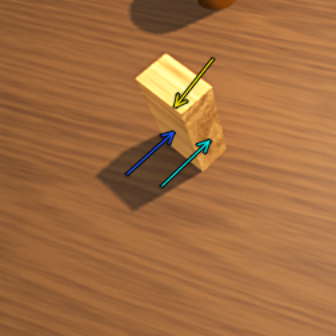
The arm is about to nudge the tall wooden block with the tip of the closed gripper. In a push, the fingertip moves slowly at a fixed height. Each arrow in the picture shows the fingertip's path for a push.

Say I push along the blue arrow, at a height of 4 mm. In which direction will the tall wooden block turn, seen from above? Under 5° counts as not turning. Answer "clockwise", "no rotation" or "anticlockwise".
clockwise
